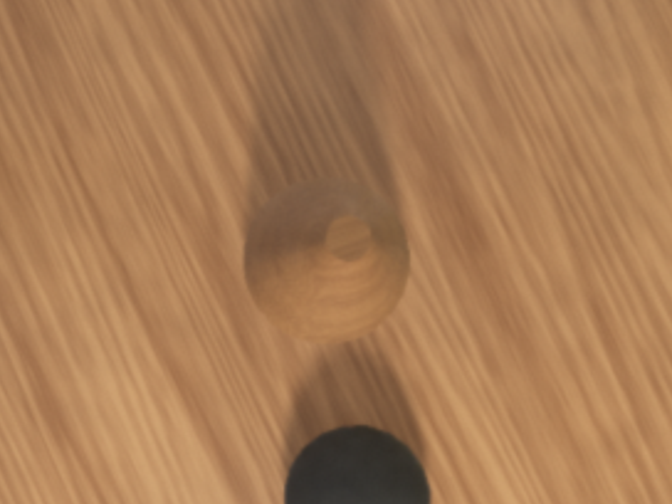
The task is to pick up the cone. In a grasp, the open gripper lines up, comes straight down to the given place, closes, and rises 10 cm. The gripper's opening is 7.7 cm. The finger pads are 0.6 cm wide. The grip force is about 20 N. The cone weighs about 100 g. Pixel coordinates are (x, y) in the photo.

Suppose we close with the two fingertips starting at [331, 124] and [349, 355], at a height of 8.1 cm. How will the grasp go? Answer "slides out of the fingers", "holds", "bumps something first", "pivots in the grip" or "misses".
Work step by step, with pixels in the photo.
Way in: clear.
The fingers overlap it by 0.7 cm from their tips.
Width at the pads: 1.8 cm
Once gripped, the pads press on it about 20° from head-on.
Weight: about 100 g
Center of mass: [331, 255], 0.2 cm horizontally from the middle of where it's gripped
The pads can hold that.
Answer: holds
